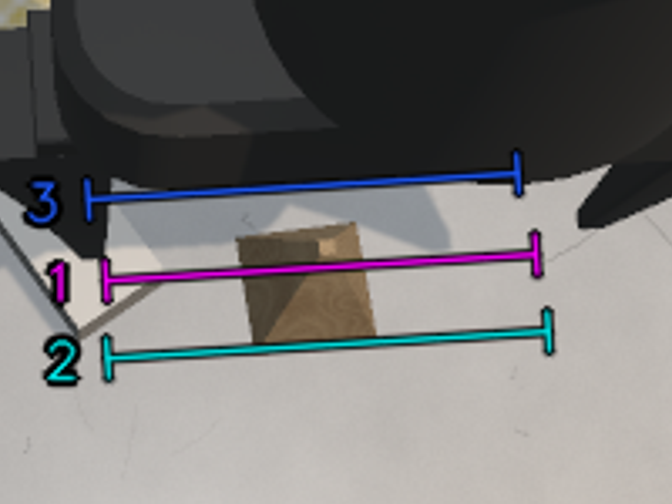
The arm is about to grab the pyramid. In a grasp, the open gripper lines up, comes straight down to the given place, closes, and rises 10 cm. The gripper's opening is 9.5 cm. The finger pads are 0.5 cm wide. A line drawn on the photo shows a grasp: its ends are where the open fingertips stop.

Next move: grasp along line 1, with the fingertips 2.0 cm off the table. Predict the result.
It's held firmly, and lifts cleanly.
